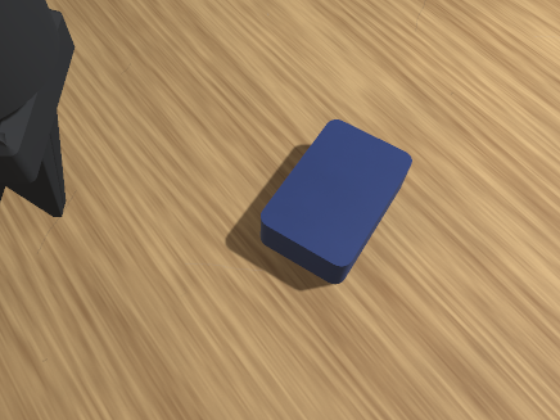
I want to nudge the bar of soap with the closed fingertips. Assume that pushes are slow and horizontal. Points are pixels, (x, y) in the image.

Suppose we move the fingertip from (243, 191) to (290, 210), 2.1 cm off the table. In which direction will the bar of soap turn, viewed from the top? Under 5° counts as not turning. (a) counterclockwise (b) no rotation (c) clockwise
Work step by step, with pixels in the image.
In the image, it goes mostly right.
The center of mass is at (335, 198). Projected to the push's height, it's at (337, 191).
The push's line passes below the center of mass.
Pushing right, below the center of mass, turns it counterclockwise.
Answer: a
